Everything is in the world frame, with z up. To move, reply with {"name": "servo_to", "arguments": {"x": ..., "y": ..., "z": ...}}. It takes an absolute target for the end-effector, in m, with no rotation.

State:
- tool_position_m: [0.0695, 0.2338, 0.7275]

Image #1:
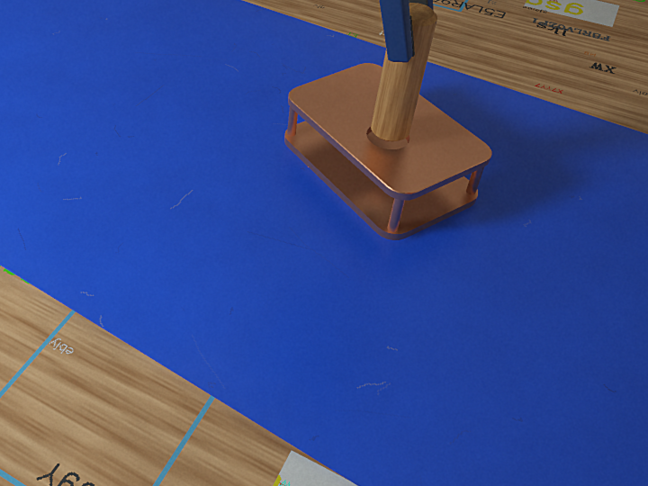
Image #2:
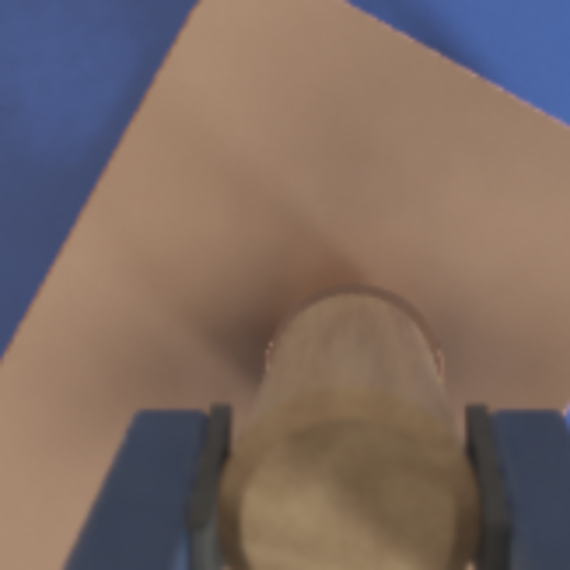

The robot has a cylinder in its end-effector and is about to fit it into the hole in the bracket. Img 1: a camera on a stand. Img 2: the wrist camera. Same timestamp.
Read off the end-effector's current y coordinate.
0.2338 m

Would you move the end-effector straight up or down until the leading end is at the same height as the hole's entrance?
{"name": "servo_to", "arguments": {"x": 0.0695, "y": 0.2338, "z": 0.7250}}
